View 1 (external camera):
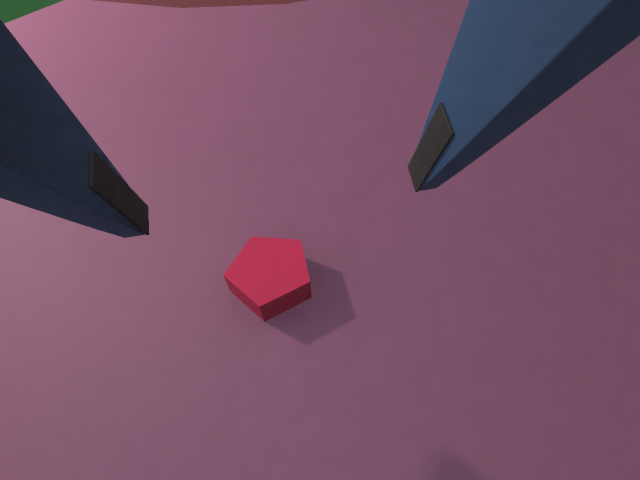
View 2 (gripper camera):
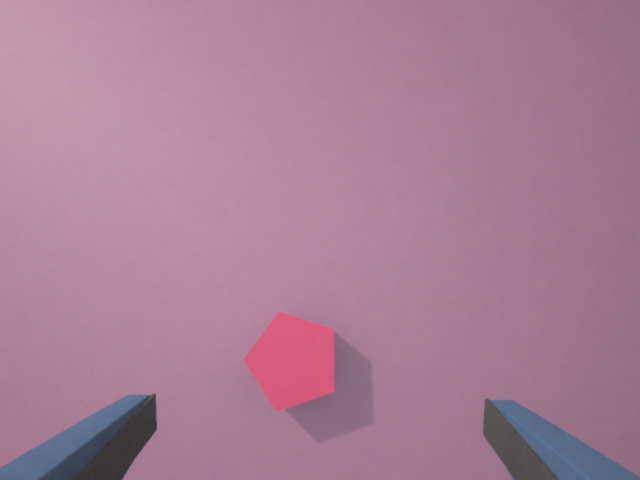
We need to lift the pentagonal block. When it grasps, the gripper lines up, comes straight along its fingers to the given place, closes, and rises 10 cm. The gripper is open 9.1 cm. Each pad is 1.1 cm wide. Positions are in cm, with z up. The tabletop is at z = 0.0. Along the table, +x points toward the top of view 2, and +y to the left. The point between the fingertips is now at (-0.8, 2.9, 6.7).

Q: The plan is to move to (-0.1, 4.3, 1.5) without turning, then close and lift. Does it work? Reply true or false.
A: false

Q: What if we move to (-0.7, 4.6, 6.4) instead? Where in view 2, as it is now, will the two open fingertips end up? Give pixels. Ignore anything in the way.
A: (101, 406) and (417, 411)

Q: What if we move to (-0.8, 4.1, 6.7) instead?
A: (112, 411) and (438, 416)

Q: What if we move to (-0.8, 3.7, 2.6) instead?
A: (181, 390) and (416, 393)
